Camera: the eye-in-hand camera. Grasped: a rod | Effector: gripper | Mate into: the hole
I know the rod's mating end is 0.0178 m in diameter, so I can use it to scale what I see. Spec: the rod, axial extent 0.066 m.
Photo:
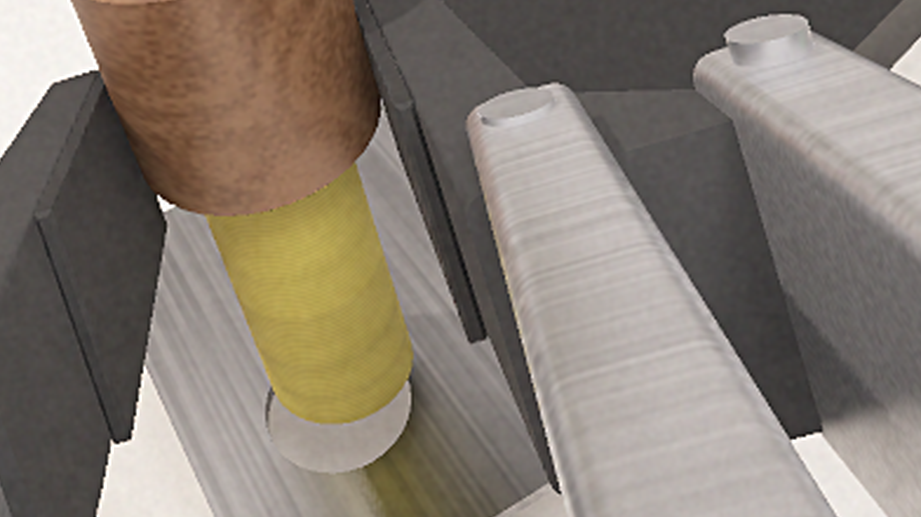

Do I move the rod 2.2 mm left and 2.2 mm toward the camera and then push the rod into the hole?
No. Tilt the rod's top 3.9° toward the camera, pivoting on its lower end. Then make that move, and guide it straight in.
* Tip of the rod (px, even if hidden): [344, 371]
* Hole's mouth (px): [337, 402]
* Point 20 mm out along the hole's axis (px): [294, 295]
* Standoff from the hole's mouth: 1.9 mm
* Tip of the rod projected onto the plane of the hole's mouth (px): [347, 380]
